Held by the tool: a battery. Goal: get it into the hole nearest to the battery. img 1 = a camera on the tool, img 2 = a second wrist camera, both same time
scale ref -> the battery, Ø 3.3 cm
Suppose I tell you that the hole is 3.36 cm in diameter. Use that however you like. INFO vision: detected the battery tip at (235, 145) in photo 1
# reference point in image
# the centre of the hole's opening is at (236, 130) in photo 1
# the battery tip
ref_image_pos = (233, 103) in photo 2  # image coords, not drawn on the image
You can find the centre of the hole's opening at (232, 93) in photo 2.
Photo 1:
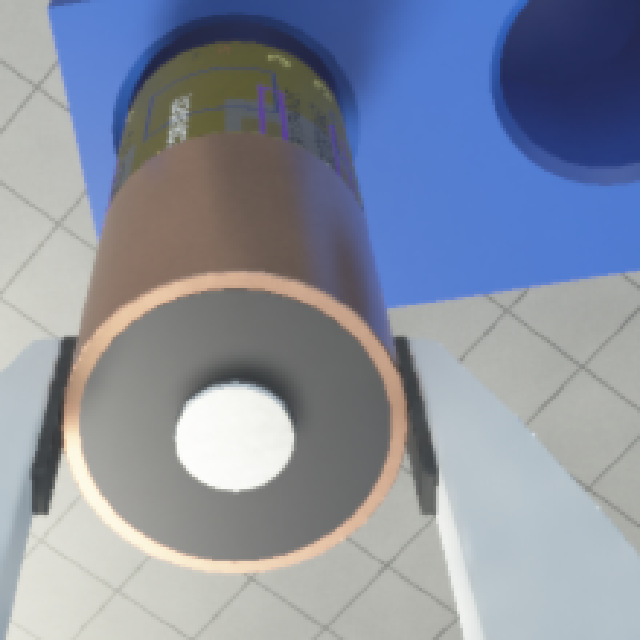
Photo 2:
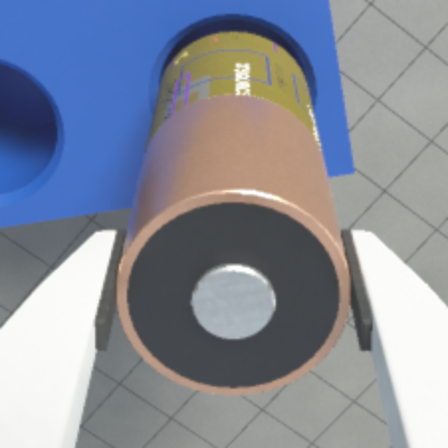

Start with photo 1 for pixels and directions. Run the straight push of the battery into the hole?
Yes. It's lined up and straight, so push it straight in.
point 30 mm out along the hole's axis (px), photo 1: (236, 232)
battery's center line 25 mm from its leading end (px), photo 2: (233, 163)
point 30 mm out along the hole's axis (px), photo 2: (232, 164)
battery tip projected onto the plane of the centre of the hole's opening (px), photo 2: (233, 93)
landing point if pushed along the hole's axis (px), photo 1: (235, 131)
